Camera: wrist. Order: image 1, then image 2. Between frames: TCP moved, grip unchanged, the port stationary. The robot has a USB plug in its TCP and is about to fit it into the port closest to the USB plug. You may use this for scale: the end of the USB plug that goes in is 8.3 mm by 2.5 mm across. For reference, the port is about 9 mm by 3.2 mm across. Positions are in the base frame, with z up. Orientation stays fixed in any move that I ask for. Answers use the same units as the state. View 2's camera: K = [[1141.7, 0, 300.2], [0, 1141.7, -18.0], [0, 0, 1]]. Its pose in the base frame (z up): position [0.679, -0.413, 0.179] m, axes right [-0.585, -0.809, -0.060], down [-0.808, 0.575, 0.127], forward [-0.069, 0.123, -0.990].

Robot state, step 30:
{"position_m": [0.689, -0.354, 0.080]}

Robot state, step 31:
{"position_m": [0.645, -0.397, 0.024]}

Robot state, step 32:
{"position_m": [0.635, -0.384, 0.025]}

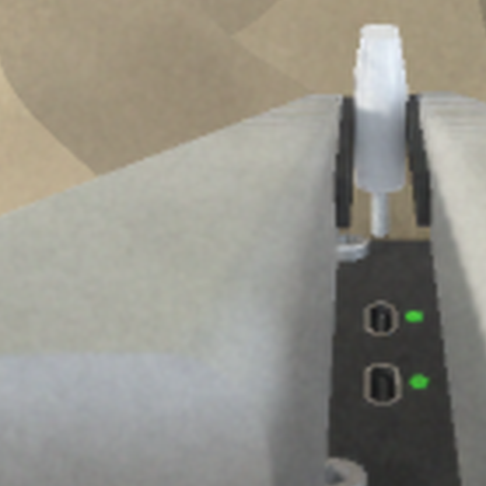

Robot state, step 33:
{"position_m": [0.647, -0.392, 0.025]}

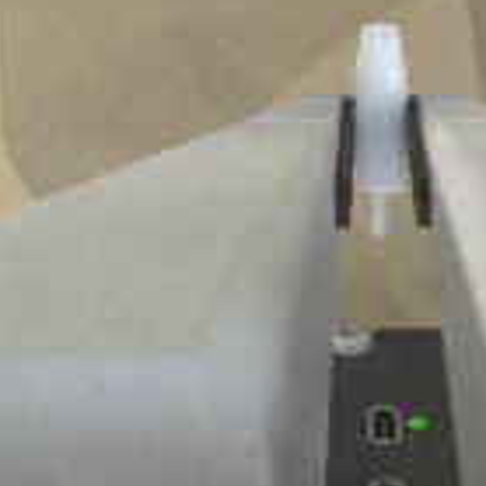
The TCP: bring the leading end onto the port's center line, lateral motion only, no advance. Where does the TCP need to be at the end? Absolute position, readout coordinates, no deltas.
[0.647, -0.392, 0.027]

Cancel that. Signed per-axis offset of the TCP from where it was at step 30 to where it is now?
[-0.042, -0.038, -0.055]
